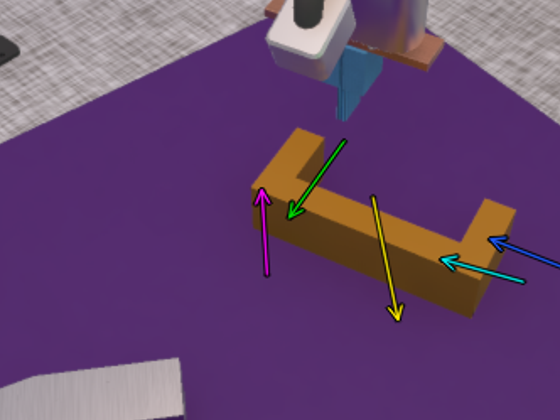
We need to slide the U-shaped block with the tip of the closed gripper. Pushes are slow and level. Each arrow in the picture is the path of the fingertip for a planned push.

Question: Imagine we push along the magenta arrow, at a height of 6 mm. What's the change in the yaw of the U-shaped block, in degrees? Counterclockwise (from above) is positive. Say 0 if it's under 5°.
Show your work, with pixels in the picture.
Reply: The push goes from (267, 274) to (261, 190).
In the picture, it goes mostly up.
The center of mass is at (373, 229). Projected to the push's height, it's at (372, 242).
The push's line passes left of the center of mass.
Pushing up, left of the center of mass, turns it clockwise.
Answer: -18
